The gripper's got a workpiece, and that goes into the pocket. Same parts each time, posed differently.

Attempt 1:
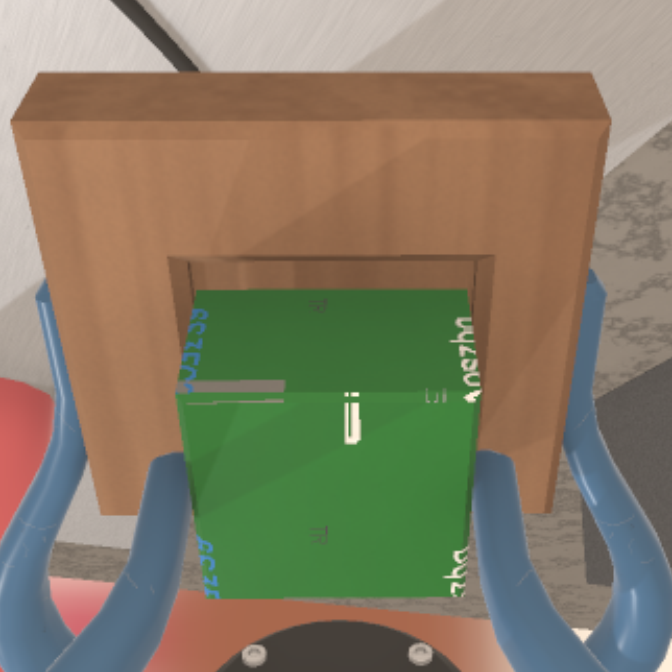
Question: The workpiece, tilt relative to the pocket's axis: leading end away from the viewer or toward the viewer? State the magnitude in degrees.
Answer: 0°

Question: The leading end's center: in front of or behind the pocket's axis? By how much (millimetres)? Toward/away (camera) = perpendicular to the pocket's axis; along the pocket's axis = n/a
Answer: 0.0 mm

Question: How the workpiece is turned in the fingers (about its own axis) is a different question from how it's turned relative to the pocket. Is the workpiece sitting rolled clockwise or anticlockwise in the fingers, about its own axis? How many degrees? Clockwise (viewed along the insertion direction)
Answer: 0°

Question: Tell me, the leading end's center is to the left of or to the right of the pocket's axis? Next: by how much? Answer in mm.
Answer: 0.0 mm

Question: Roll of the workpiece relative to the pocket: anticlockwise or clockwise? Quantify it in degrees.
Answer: 0°
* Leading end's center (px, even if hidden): (335, 392)
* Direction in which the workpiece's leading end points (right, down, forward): [-0.01, -0.66, 0.75]

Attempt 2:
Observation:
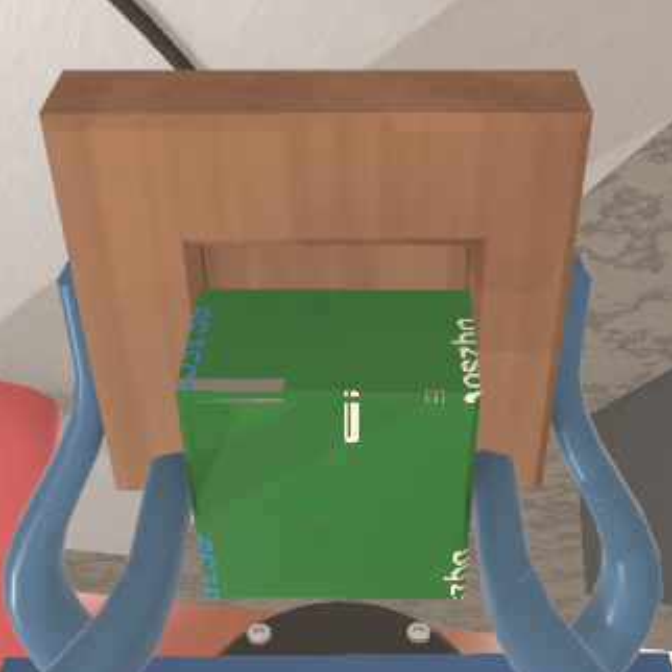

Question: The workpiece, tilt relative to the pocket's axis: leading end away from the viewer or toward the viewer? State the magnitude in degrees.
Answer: 1° toward

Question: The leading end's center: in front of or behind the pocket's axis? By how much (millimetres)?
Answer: 3.4 mm in front

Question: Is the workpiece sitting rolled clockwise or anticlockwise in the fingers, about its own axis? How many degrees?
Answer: 0°

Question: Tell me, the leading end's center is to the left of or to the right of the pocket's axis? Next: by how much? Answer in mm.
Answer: 0.1 mm right

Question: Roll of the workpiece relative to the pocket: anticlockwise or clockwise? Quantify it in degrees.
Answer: 0°
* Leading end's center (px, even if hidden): (337, 393)
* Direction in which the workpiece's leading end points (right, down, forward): [0.01, -0.66, 0.75]

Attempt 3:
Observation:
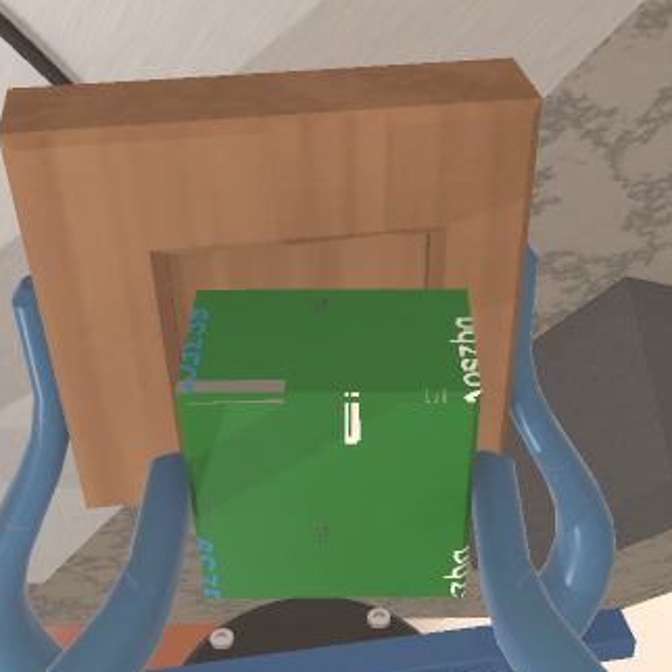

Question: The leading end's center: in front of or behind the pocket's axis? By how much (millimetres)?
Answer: 4.2 mm in front

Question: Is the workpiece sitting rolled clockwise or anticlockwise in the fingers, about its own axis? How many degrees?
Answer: 0°

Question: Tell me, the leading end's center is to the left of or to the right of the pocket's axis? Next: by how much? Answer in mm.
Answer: 2.9 mm right

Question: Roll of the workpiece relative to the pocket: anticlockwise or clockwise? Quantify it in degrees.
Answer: 0°
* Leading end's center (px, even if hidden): (335, 392)
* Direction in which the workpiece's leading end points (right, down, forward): [-0.01, -0.66, 0.75]
